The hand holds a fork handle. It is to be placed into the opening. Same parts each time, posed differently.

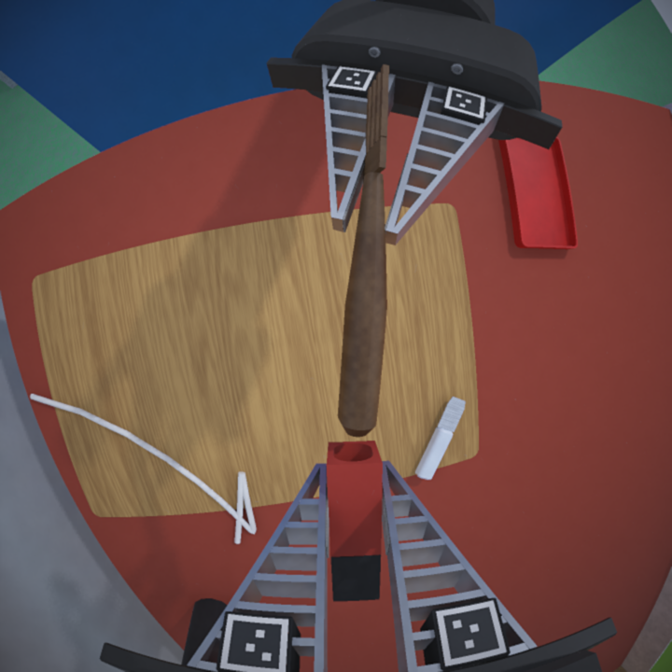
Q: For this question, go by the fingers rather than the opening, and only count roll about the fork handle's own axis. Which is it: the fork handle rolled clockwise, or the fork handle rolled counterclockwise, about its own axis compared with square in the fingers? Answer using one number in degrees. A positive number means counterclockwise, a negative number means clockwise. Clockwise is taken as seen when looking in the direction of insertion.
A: 21

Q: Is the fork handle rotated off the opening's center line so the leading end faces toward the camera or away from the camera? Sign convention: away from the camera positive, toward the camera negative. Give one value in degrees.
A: 7

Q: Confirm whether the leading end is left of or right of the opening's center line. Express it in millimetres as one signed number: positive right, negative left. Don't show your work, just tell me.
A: 1.0

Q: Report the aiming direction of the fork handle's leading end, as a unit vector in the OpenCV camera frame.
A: [-0.06, 0.99, 0.15]

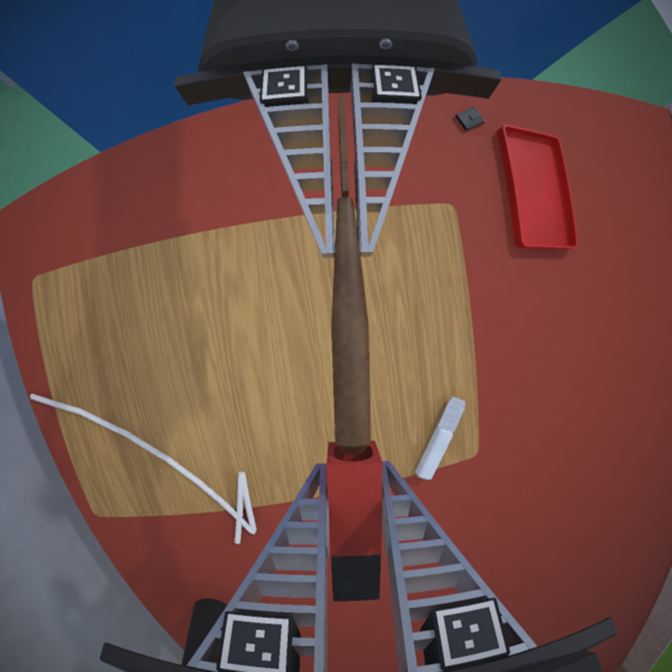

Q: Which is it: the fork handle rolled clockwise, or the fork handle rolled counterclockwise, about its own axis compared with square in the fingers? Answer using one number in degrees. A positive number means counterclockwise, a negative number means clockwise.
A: 0

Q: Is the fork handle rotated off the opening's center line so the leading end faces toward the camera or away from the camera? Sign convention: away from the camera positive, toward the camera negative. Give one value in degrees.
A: 0

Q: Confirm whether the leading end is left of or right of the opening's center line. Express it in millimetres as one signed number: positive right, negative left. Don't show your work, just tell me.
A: 0.0

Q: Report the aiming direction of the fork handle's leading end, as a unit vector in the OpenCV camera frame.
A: [0.03, 1.00, 0.03]
